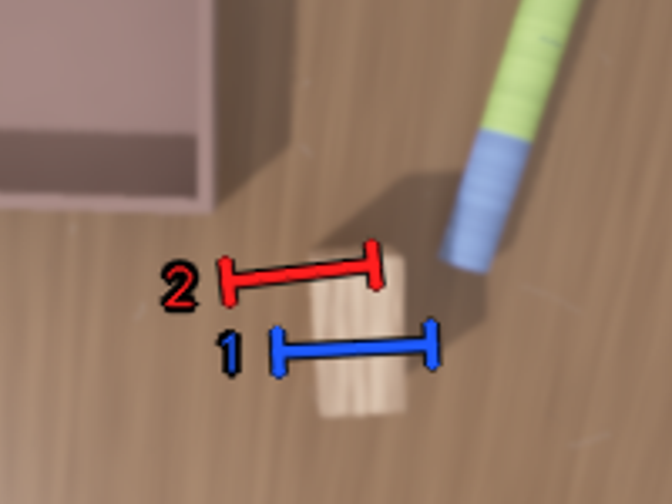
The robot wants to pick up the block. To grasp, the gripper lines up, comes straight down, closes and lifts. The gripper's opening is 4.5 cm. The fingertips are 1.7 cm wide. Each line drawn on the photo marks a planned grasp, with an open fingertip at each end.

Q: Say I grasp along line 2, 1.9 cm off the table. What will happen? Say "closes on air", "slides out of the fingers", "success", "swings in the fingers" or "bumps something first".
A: bumps something first
